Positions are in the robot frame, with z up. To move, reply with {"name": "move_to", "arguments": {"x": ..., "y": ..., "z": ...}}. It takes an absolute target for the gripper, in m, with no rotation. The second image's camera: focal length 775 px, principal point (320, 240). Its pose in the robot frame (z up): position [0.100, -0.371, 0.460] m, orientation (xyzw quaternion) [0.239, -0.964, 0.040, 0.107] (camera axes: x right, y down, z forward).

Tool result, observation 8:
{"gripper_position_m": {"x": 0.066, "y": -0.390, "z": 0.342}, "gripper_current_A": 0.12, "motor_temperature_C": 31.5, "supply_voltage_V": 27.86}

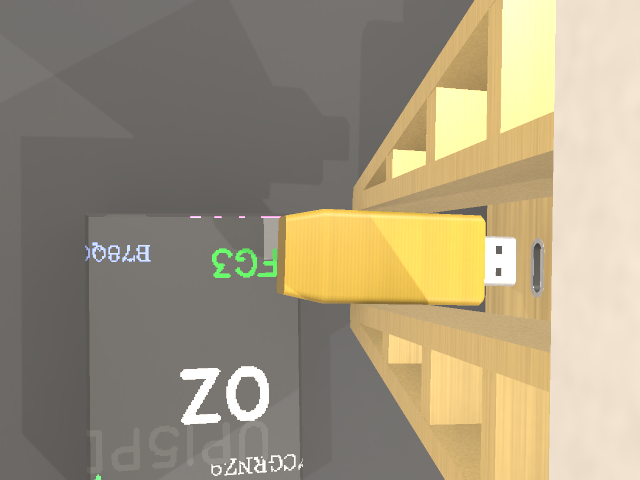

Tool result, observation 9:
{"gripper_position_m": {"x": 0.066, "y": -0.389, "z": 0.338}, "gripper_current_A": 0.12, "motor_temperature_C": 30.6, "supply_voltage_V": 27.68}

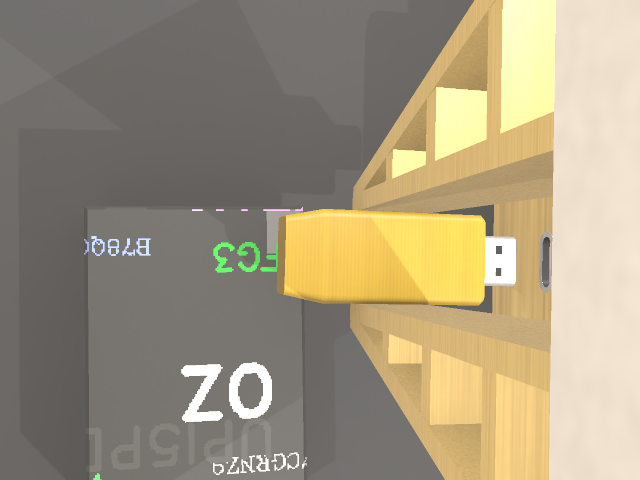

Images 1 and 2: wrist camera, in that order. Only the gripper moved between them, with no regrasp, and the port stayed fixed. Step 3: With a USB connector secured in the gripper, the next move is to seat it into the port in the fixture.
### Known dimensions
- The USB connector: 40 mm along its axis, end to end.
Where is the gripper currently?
{"x": 0.066, "y": -0.389, "z": 0.338}
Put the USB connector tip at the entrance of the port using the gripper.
{"name": "move_to", "arguments": {"x": 0.061, "y": -0.392, "z": 0.338}}
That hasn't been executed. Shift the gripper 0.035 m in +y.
{"name": "move_to", "arguments": {"x": 0.066, "y": -0.354, "z": 0.338}}
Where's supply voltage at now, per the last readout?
27.68 V
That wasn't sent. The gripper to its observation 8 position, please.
{"name": "move_to", "arguments": {"x": 0.066, "y": -0.390, "z": 0.342}}
